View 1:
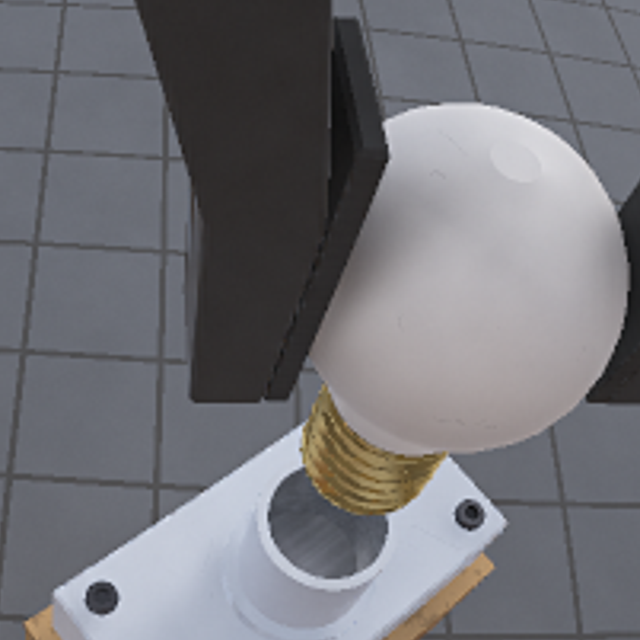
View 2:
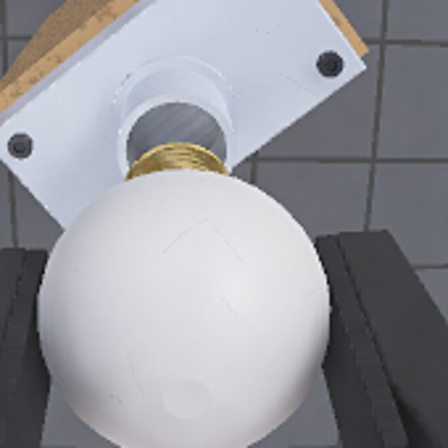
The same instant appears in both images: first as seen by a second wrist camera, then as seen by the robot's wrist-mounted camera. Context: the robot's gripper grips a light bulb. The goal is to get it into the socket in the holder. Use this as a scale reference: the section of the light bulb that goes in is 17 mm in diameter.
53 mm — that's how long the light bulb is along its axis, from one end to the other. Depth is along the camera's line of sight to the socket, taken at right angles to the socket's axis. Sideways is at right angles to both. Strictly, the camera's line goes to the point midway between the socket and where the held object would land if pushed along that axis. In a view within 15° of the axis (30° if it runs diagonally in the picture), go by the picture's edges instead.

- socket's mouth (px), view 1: x=328, y=520
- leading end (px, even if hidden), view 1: x=364, y=456
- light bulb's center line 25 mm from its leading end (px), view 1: x=424, y=346
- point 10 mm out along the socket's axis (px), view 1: x=346, y=490
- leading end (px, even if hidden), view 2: x=178, y=192
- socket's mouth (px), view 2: x=176, y=150
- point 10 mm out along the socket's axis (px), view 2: x=177, y=171
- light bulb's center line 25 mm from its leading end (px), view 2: x=181, y=267
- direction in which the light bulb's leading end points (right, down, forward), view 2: [0.01, -0.33, 0.94]
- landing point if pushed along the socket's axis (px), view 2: x=176, y=150
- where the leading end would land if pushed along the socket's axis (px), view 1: x=328, y=519

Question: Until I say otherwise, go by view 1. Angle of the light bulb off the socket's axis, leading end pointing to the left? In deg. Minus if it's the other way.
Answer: 0
